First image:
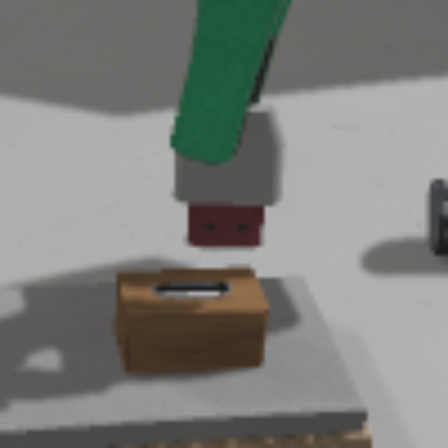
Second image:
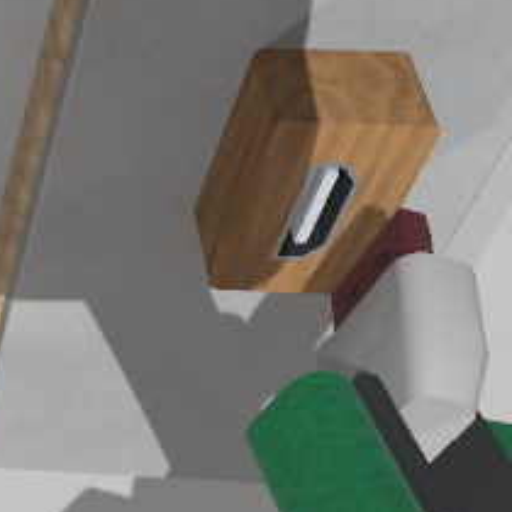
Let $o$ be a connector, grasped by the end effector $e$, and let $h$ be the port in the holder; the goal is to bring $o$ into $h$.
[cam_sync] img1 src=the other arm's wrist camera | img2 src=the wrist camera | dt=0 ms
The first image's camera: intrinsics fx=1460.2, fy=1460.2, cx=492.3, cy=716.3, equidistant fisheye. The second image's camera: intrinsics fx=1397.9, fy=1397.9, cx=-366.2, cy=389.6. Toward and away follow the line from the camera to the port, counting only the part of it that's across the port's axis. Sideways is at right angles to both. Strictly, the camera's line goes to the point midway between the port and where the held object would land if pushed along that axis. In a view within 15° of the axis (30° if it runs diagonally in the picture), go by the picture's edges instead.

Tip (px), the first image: (224, 244)
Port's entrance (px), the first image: (192, 290)
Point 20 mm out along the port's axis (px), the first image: (199, 196)
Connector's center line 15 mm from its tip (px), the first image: (228, 168)
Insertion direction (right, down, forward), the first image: [-0.18, 0.71, 0.68]
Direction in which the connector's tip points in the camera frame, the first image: [-0.13, 0.80, 0.58]
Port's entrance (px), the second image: (317, 213)
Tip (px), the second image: (384, 255)
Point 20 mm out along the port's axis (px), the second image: (356, 342)
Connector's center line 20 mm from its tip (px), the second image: (400, 395)
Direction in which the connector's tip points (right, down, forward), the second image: [0.24, -0.76, 0.60]
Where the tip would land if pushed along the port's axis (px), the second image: (360, 184)
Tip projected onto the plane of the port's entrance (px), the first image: (219, 297)

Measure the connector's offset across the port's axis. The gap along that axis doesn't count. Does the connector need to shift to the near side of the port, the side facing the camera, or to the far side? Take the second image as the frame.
far

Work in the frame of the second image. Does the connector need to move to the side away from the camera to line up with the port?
Yes

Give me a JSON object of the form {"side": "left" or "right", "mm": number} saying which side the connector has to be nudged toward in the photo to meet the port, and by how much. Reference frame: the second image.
{"side": "left", "mm": 5.1}

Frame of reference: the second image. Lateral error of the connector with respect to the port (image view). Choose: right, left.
Right

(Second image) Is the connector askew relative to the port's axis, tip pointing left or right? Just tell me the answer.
Right

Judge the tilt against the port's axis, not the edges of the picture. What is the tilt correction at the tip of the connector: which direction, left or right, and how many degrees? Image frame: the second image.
Left, 7.4°

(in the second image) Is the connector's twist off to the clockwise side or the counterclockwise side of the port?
clockwise

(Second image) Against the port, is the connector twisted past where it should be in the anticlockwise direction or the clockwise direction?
clockwise

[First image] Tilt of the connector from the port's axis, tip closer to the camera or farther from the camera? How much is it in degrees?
Closer, 8.2°

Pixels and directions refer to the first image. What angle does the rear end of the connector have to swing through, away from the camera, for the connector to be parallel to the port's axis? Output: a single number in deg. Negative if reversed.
-8.2
